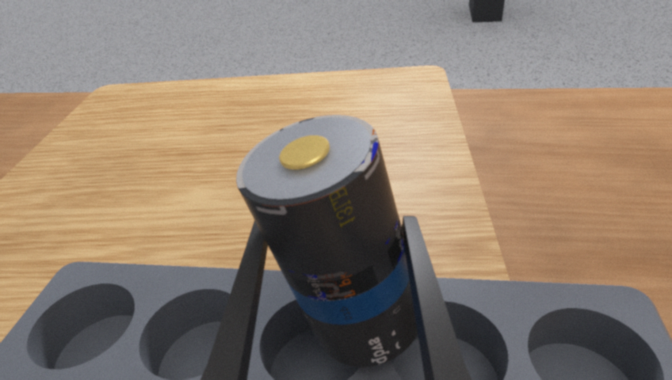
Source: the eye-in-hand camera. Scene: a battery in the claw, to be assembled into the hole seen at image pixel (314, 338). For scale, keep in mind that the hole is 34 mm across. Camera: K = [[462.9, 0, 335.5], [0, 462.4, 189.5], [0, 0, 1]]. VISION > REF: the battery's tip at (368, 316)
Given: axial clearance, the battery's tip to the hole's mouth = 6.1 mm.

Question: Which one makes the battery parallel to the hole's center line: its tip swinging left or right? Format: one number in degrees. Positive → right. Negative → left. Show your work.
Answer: Tip at (368, 316)
50 mm back along its center line: (319, 191)
If it were straight, that would be at (358, 184)
The difference has a component of 39.4 px left
At about 4.25 px/mm, that's 39.4 / 4.25 = 9.3 mm
Its top leans asin(9.3 / 50) = 11° that way, so its tip points right
Answer: -11
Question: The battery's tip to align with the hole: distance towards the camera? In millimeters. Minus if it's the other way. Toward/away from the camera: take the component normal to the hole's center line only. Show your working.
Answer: Tip at (368, 316), hole at (314, 338)
Gap along the axis ≈ 6.1 mm
Pushed straight in, it lands at (369, 328)
Its miss has a component of 1.9 px away from the camera
Scale that way ≈ 2.78 px/mm
Offset = 1.9 / 2.78 = 0.7 mm
Answer: 0.7
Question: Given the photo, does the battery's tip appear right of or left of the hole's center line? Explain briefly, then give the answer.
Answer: Tip at (368, 316), hole at (314, 338)
Gap along the axis ≈ 6.1 mm
Pushed straight in, it lands at (369, 328)
Its miss has a component of 55.3 px right
Scale that way ≈ 3.25 px/mm
Offset = 55.3 / 3.25 = 17.0 mm
Answer: right
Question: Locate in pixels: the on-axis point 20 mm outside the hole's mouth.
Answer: (306, 296)
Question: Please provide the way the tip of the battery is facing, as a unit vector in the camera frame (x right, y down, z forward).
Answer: [0.27, 0.75, 0.60]
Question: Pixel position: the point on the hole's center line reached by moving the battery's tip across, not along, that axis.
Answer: (312, 326)
